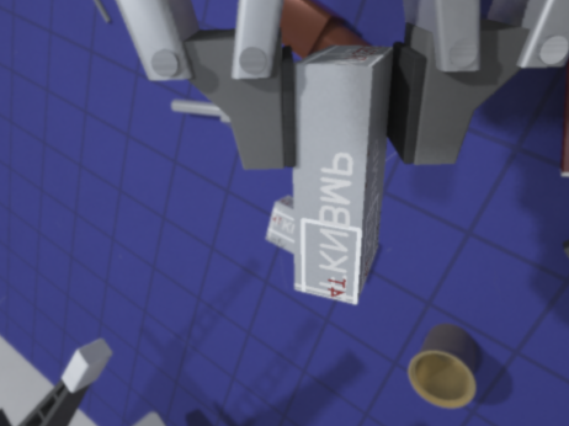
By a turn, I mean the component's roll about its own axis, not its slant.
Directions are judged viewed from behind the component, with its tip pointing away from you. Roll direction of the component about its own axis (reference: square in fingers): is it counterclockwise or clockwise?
clockwise
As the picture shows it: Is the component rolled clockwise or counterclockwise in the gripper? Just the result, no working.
clockwise
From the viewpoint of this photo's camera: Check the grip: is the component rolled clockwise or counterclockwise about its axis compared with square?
clockwise
